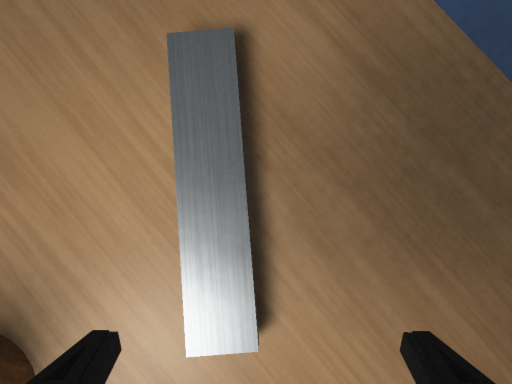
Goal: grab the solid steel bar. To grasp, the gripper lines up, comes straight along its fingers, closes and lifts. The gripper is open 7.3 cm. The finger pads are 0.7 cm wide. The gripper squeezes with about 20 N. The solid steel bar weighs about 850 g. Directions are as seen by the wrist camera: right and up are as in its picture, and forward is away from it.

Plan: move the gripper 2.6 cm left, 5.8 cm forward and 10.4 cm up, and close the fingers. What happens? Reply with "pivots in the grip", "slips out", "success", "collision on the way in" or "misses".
misses
